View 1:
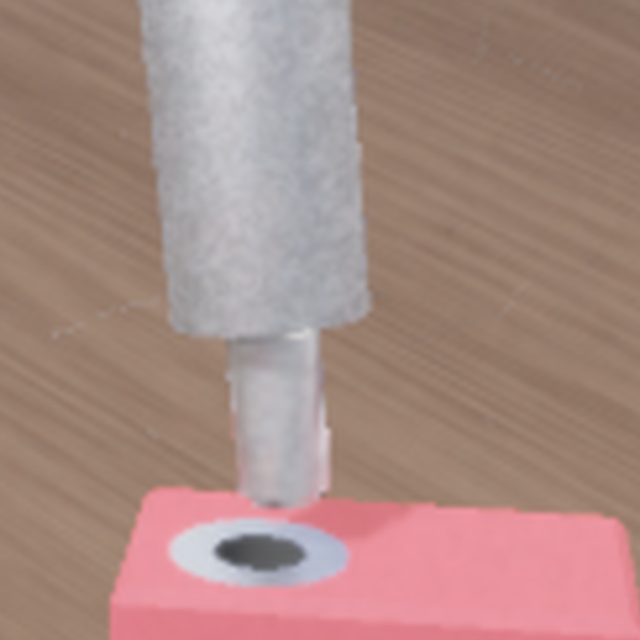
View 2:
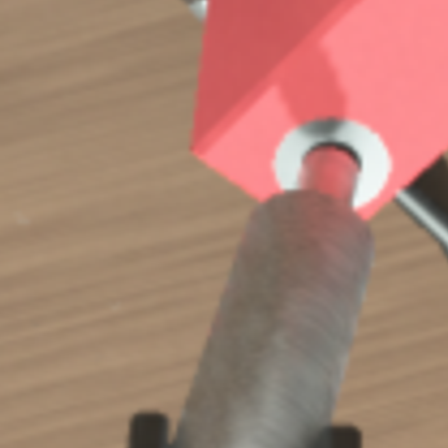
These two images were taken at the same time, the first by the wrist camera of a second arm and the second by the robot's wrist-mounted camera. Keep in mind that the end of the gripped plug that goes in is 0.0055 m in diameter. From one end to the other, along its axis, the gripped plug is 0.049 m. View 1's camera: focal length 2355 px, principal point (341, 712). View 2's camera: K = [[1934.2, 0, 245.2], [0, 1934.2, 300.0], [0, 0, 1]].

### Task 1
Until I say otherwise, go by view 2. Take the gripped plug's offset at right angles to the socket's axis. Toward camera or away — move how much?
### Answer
1.8 mm away from the camera.
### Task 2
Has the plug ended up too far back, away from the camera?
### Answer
No
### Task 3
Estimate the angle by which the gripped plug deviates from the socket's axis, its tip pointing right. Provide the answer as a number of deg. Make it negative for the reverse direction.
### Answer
10
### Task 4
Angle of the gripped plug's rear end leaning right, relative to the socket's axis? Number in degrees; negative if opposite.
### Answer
-10
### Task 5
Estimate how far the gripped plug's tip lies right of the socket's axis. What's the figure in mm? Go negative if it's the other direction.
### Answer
0.0
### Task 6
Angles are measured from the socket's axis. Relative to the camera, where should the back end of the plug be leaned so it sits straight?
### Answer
Toward the camera
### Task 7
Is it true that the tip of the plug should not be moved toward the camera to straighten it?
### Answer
Yes
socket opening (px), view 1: (260, 552)
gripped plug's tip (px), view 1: (286, 502)
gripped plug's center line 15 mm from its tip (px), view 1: (264, 248)
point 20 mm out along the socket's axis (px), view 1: (273, 220)
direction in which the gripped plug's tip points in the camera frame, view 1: [0.08, 0.94, 0.33]
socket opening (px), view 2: (331, 165)
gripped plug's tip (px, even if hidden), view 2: (332, 167)
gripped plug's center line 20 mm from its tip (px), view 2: (290, 307)
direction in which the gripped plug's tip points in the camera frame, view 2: [0.21, -0.64, 0.74]
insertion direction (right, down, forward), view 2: [0.04, -0.63, 0.77]
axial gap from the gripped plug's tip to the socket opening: 2.9 mm
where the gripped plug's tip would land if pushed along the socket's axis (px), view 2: (332, 149)
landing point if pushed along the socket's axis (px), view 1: (284, 547)
